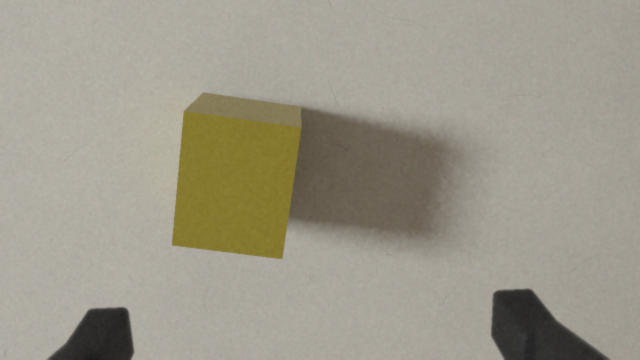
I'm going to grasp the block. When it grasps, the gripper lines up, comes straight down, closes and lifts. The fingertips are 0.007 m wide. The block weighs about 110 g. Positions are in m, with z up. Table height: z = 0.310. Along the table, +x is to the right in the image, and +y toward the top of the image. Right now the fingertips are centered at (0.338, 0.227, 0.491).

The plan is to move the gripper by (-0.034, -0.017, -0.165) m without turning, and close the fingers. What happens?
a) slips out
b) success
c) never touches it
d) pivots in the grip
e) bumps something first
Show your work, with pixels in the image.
Open fingertips: (153, 174) and (303, 168)
Their height above the table: 0.016 m
Way in: clear.
The fingers overlap it by 0.033 m from their tips.
Width at the pads: 0.047 m
Once gripped, the pads press on it about 10° from head-on.
Weight: about 110 g
Center of mass: (240, 171), 0.002 m horizontally from the middle of where it's gripped
The pads can hold that.
Answer: b

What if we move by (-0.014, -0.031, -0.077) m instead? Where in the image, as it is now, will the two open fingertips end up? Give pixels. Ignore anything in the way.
(157, 292) and (367, 282)

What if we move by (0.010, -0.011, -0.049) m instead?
(219, 270) and (468, 259)

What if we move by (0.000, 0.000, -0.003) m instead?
(136, 322) and (486, 306)
